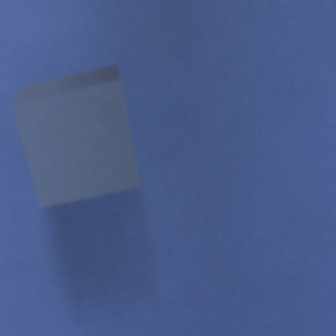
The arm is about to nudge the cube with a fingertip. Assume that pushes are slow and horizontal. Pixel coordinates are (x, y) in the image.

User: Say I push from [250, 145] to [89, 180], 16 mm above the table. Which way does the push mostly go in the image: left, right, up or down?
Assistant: left

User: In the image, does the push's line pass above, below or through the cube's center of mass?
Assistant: Below it

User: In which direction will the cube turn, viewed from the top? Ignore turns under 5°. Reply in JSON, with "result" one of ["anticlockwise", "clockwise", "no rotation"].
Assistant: {"result": "clockwise"}
